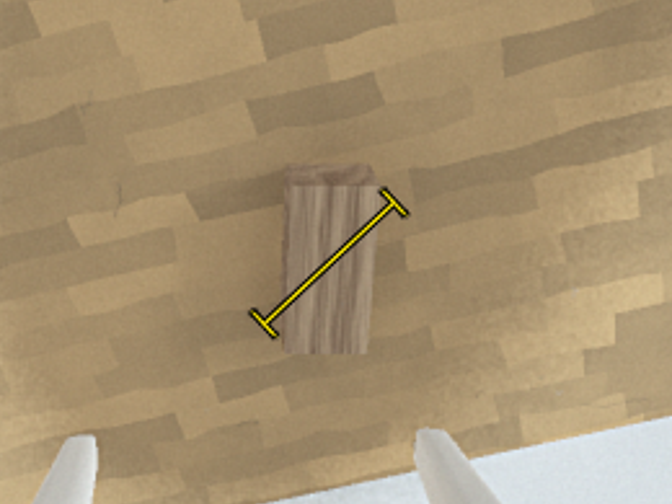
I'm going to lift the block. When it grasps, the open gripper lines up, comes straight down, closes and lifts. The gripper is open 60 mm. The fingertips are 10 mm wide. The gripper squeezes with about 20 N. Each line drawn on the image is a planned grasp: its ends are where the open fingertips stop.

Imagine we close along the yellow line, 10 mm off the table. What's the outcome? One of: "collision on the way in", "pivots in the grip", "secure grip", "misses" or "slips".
secure grip
